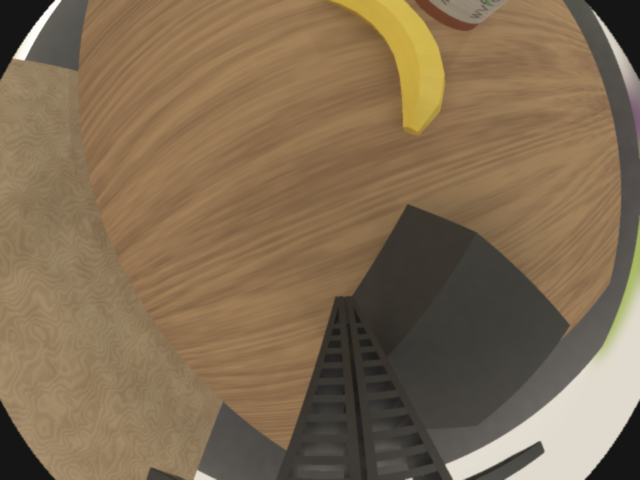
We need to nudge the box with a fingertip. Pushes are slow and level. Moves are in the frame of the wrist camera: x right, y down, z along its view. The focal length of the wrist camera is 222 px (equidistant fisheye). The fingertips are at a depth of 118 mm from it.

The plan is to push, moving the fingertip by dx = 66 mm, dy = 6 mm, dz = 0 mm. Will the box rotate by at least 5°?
Yes

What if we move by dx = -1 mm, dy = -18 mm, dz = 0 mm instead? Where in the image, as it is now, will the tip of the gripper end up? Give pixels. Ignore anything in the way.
[342, 271]

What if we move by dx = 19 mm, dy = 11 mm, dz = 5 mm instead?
[374, 317]
